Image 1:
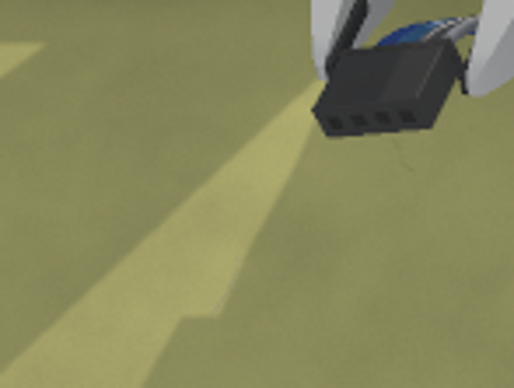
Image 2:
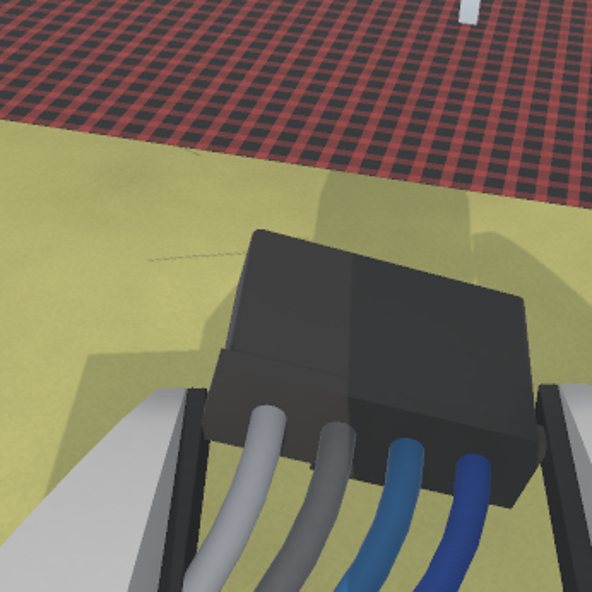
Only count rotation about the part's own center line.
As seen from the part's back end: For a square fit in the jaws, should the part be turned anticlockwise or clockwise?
anticlockwise
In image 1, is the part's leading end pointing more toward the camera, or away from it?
toward
